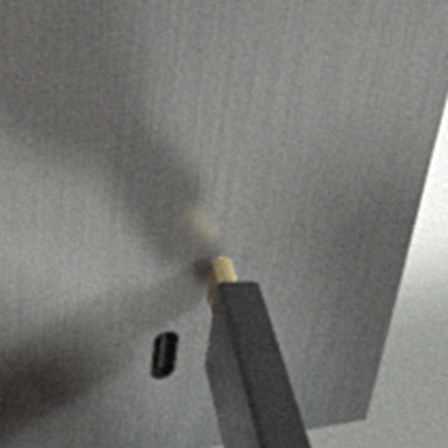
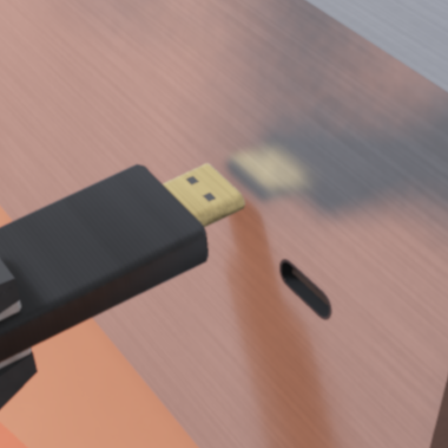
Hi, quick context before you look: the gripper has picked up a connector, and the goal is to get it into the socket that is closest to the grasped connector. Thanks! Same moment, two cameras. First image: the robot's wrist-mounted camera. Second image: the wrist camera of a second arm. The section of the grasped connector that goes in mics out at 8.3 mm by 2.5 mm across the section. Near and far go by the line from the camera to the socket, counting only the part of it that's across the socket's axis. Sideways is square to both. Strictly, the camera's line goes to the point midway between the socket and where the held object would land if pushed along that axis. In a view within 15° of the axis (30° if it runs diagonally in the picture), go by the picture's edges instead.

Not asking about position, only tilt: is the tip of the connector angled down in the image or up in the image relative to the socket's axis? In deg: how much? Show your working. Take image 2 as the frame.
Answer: Tip at (226, 185)
20 mm back along its center line: (75, 256)
If it were straight, that would be at (74, 233)
The difference has a component of 21.3 px down in the image
At about 8.96 px/mm, that's 21.3 / 8.96 = 2.4 mm
Its rear end leans asin(2.4 / 20) = 7° that way, so its tip points up in the image
=> Up, 7°

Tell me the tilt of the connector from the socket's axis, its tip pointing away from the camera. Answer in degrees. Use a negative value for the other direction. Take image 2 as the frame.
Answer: -8

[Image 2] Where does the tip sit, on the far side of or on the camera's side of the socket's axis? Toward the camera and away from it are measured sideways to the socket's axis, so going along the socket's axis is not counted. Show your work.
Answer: Image 2: tip at (226, 185), socket at (304, 288)
Image 1: tip at (218, 279), socket at (164, 355)
Let g be the gap along the axis, d the offset away from image 2's camera, and s the offset downward in image 2
s ≈ -13.9 mm
In image 2 it looks 4.0 mm out along the axis: 0.85 g + 0.52 d + 0.03 s = 4.0
In image 1 it looks -5.8 mm out along the axis: 0.81 g - 0.54 d + 0.24 s = -5.8
Solving: g = 1.3 mm, d = 6.4 mm
=> Far side
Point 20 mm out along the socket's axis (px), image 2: (149, 345)
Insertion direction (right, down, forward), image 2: [0.90, -0.27, 0.34]
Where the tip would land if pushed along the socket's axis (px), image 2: (235, 182)
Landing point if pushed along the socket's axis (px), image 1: (214, 272)

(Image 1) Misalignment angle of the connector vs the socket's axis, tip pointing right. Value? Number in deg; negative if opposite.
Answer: 9

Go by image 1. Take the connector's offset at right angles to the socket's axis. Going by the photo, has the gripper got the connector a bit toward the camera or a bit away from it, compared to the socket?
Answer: A bit toward the camera, 11.2 mm.
